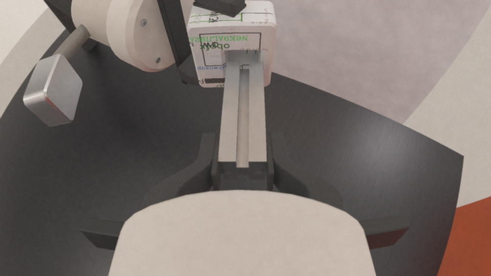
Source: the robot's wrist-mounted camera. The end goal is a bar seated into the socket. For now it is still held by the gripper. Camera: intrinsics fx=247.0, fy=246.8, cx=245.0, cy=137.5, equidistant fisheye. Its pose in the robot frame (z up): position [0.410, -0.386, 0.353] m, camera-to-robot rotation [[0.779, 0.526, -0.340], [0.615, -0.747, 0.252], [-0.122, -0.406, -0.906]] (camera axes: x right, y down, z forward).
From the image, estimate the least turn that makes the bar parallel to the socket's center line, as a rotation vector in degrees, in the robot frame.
[4, 4, 1]
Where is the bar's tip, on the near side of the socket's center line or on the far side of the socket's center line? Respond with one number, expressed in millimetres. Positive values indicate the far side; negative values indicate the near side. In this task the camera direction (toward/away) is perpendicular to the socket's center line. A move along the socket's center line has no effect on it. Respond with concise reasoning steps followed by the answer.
Tip at [245, 74], socket at [242, 64]
Gap along the axis ≈ 5.0 mm
Pushed straight in, it lands at [244, 68]
Its miss has a component of 3.4 px to the far side
Scale that way ≈ 1.13 px/mm
Offset = 3.4 / 1.13 = 3.0 mm
Answer: 3.0
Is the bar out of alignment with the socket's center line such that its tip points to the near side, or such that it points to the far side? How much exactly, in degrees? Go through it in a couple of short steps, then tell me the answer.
If it were straight, the bar would be seen about 49° from end-on
It's seen about 43° from end-on
Its rear end leans 49 - 43 = 6° to the near side, so its tip points to the far side
Answer: far side, 6°
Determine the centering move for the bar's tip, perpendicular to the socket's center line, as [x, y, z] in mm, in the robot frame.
[-0.7, -0.4, 3.2]
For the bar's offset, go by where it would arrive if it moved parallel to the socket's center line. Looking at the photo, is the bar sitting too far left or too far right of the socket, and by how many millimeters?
Too far right, 1.2 mm
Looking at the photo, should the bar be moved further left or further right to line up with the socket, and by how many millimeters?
Further left, 1.2 mm
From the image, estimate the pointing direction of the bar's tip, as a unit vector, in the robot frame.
[-0.62, 0.78, -0.14]
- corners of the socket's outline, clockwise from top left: [224, 52], [261, 52], [259, 75], [226, 76]
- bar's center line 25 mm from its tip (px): [244, 107]
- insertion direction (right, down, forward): [-0.01, -0.90, 0.44]
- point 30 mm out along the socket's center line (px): [243, 106]
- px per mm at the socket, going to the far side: 1.1
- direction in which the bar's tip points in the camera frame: [0.01, -0.85, 0.53]
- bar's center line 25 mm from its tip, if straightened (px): [245, 109]
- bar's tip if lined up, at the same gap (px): [242, 70]
